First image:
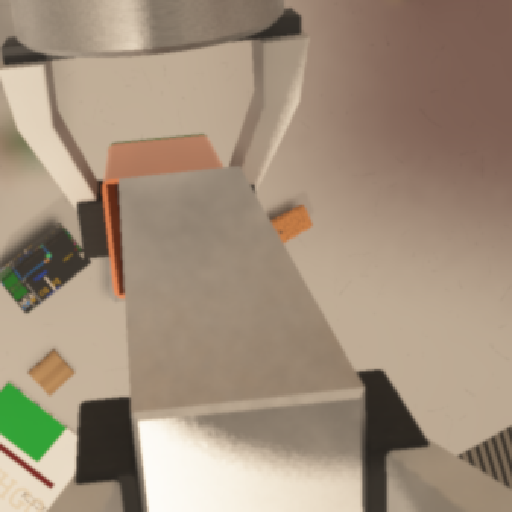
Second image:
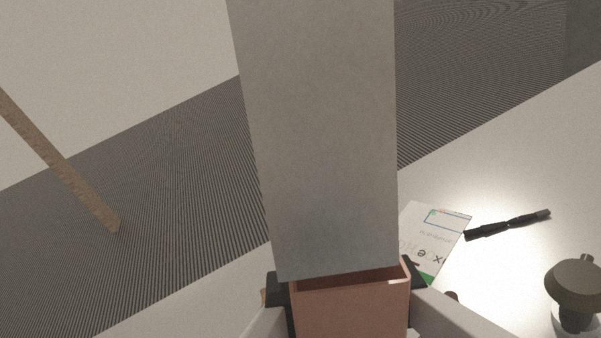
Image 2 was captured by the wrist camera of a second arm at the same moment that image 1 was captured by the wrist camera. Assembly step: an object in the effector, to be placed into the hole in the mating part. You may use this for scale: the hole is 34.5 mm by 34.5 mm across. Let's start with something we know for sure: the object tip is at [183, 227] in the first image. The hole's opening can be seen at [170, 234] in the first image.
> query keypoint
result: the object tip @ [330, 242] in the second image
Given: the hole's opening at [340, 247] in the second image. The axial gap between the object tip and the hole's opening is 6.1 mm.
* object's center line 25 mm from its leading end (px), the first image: [192, 263]
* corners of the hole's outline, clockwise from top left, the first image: [106, 184], [223, 172], [232, 283], [118, 294]
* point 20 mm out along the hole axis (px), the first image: [173, 256]
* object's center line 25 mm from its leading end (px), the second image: [322, 171]
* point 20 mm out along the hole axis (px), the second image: [338, 198]
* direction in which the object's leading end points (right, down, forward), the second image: [0.13, 0.92, 0.37]
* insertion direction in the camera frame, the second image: [0.09, 0.89, 0.45]
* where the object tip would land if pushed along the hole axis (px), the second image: [331, 256]
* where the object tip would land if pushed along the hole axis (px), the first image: [182, 221]
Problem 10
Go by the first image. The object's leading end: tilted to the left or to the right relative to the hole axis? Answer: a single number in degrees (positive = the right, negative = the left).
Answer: -1
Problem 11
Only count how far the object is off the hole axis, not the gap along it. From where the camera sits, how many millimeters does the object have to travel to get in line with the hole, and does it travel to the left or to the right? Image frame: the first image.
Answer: 4.1 mm, to the left
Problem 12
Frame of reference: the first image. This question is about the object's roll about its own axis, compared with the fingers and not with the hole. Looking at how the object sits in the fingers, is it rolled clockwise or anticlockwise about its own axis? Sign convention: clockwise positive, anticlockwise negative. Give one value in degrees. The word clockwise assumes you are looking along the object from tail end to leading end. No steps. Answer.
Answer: 0
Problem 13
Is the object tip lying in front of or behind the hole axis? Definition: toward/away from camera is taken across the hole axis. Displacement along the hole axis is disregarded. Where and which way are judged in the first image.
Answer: in front
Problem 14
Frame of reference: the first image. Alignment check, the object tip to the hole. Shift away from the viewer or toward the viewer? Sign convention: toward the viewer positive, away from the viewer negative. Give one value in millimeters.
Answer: -3.4
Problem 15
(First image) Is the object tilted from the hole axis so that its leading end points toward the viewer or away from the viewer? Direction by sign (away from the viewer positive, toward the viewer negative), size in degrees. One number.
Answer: -5
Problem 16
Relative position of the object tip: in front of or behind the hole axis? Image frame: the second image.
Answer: in front
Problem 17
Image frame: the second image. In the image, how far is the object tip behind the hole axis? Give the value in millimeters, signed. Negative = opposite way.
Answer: -4.2
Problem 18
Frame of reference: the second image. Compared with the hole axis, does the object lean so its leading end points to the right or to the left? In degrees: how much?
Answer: 2° right
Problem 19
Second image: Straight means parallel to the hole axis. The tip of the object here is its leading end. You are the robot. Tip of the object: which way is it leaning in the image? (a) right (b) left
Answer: a
